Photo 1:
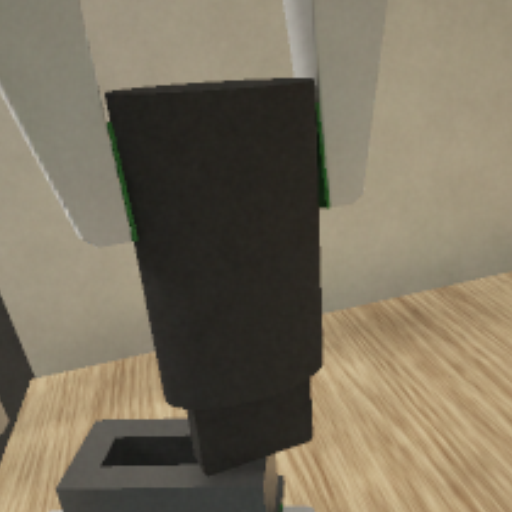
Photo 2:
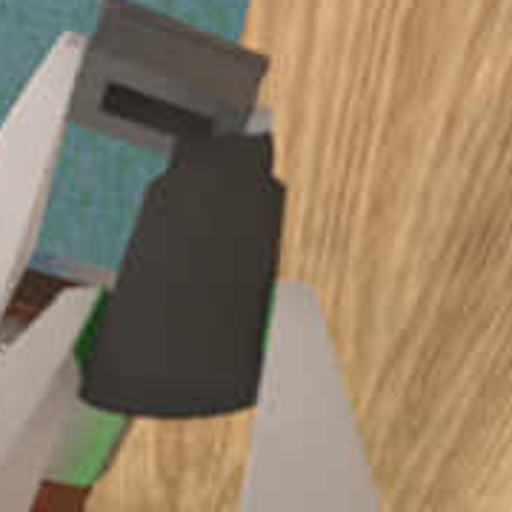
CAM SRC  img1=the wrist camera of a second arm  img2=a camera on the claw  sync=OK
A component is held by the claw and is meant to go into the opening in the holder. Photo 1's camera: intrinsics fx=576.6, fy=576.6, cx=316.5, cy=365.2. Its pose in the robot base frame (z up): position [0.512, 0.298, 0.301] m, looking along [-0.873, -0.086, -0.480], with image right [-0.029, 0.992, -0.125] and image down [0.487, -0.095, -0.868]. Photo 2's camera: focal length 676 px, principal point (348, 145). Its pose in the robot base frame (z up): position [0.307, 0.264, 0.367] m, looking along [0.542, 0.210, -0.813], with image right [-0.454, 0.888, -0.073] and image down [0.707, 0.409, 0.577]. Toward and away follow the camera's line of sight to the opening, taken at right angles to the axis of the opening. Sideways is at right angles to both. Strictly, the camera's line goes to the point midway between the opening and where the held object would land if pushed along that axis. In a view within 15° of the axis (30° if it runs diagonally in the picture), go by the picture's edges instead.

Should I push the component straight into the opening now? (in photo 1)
No. Turn the component 28° clockwise, as seen from its tail end. Shift the component 17.3 mm left and 5.3 mm away from the camera. Then push it straight in.

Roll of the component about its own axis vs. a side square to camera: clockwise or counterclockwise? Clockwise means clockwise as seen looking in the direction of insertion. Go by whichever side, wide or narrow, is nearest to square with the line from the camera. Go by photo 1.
counterclockwise

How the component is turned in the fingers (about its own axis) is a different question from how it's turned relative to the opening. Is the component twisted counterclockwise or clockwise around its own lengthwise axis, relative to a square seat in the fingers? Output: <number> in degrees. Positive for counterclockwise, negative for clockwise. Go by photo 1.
0
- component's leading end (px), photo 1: (255, 450)
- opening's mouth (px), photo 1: (172, 450)
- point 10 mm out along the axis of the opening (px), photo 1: (164, 411)
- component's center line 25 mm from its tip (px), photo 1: (244, 347)
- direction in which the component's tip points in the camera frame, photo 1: [0.03, 0.86, 0.50]
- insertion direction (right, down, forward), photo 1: [0.03, 0.86, 0.50]
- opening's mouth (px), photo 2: (159, 115)
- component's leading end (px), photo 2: (227, 143)
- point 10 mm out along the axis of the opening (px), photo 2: (150, 140)
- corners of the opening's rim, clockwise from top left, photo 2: (107, 79), (219, 120), (206, 149), (97, 110)
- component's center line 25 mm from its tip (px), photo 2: (212, 212)
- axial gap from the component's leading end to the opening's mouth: 0.1 mm
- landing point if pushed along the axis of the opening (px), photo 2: (227, 142)
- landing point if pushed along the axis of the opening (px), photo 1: (255, 450)
